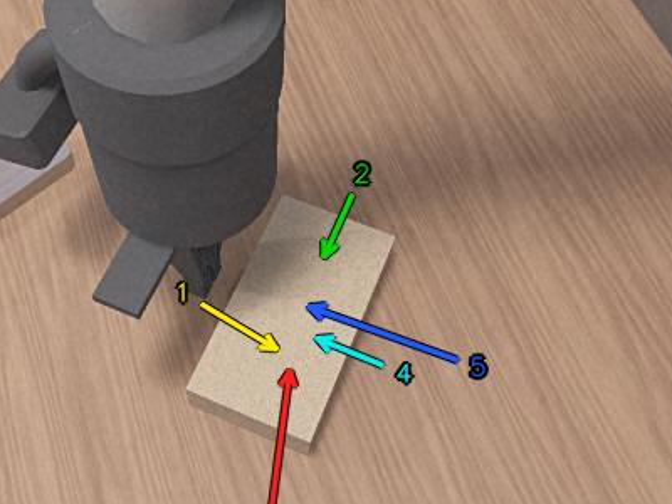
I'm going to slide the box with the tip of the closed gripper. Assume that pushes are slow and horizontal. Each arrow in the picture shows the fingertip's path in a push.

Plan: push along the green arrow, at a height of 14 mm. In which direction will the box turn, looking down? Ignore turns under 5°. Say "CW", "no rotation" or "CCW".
no rotation
